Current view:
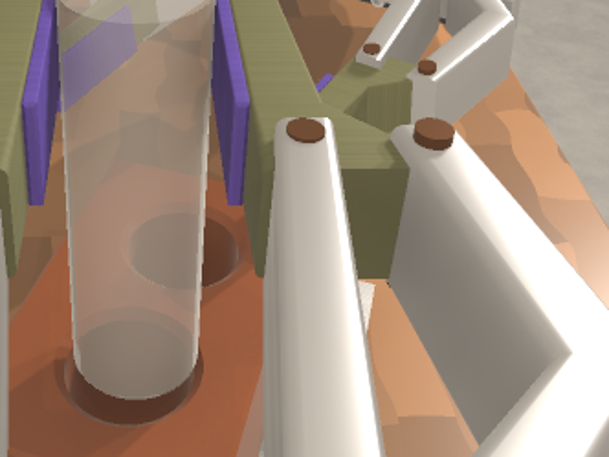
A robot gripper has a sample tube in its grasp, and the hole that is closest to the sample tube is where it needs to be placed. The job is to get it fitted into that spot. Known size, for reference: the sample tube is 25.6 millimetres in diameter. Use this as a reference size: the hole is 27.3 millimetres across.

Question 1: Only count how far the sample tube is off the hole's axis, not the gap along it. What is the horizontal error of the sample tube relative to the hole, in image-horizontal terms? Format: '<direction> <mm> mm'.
right 1.4 mm
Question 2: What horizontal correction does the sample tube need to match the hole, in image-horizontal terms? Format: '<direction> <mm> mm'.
left 1.4 mm
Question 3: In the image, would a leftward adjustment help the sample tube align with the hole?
Yes
